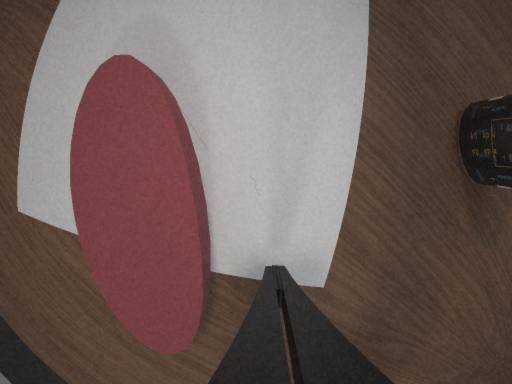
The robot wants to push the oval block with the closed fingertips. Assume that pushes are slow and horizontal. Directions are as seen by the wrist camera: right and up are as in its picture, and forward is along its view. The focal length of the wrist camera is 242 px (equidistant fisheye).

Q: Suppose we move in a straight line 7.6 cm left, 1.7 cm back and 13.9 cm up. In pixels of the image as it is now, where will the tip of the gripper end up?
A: [146, 37]

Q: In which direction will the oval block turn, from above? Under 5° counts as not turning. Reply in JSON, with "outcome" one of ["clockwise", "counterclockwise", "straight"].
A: {"outcome": "straight"}
